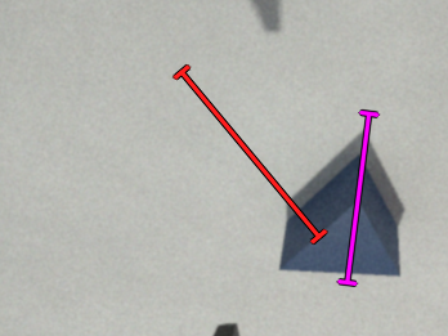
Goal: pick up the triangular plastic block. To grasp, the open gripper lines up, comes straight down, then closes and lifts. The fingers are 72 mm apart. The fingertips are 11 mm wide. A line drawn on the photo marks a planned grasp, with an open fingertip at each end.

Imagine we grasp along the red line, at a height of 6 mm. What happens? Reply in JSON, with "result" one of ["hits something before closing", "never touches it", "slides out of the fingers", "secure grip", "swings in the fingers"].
{"result": "hits something before closing"}
